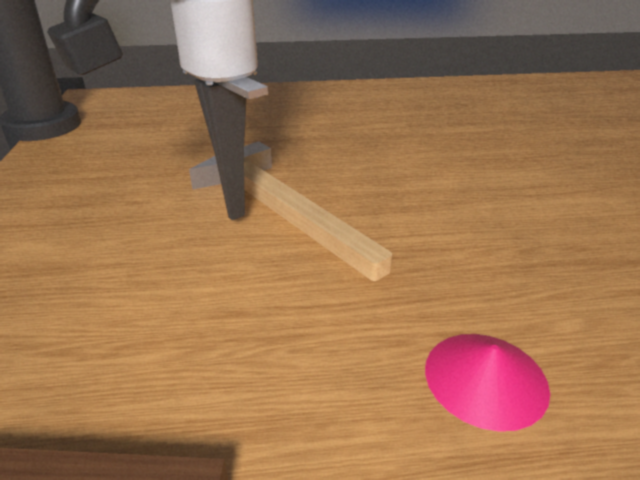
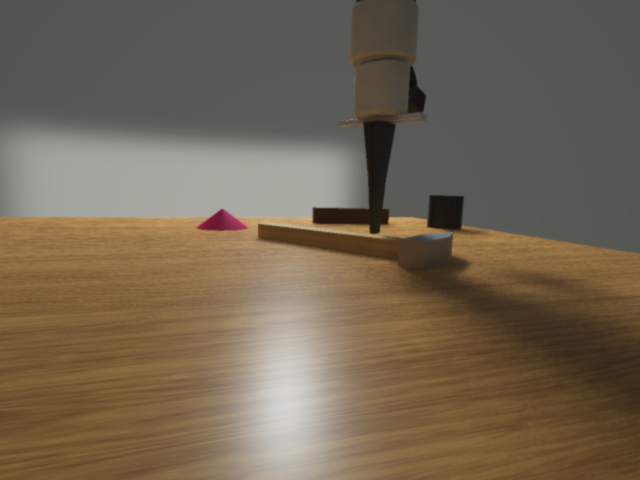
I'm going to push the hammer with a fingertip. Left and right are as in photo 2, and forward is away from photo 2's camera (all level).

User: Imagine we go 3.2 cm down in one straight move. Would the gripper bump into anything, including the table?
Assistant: Yes
